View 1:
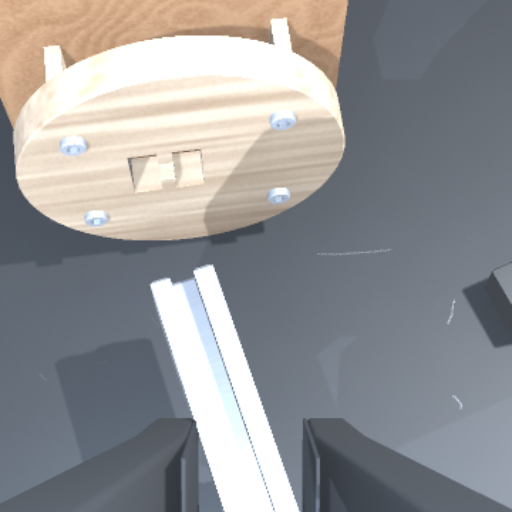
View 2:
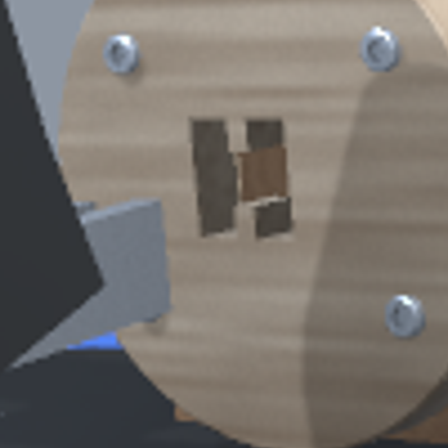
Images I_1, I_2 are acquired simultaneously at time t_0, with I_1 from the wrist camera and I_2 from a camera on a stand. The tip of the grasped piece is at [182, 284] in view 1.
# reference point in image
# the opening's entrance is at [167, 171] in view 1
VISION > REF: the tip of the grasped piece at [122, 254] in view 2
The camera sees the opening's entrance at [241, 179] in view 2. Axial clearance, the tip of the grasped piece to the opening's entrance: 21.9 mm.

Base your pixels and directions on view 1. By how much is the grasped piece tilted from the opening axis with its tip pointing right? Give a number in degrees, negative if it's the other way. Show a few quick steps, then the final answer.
Tip at [182, 284]
30 mm back along its center line: [230, 426]
If it were straight, that would be at [200, 432]
The difference has a component of 30.4 px right
At about 5.39 px/mm, that's 30.4 / 5.39 = 5.6 mm
Its rear end leans asin(5.6 / 30) = 11° that way, so its tip points left
Answer: -11
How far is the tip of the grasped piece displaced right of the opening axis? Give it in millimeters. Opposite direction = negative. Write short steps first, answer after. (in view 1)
Tip at [182, 284], opening at [167, 171]
Gap along the axis ≈ 21.9 mm
Pushed straight in, it lands at [170, 183]
Its miss has a component of 1.8 px right
Scale that way ≈ 5.05 px/mm
Offset = 1.8 / 5.05 = 0.4 mm
Answer: 0.4
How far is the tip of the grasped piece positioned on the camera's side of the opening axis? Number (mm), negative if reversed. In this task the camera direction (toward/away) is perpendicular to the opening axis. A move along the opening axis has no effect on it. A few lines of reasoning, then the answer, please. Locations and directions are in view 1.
View 1: tip at [182, 284], opening at [167, 171]
View 2: tip at [122, 254], opening at [241, 179]
Let g be the gap along the axis, d the offset away from view 1's camera, and s the offset to the right in view 1
s ≈ 0.4 mm
In view 1 it looks 21.7 mm out along the axis: 0.88 g + 0.48 d = 21.7
In view 2 it looks 5.1 mm across the axis (down is positive): 0.98 d + 0.2 s = 5.1
Solving: g = 21.9 mm, d = 5.1 mm
Answer: -5.1
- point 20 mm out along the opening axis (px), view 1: [178, 264]
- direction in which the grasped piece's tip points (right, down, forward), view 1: [-0.31, -0.90, 0.30]
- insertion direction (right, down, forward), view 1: [-0.13, -0.94, 0.30]
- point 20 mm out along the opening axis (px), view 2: [126, 205]
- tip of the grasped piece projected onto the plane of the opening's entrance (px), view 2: [247, 223]
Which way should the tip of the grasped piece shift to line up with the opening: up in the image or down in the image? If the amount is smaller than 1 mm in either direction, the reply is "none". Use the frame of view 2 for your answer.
up
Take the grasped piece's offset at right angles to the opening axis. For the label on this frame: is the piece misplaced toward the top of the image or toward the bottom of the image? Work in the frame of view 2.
Bottom
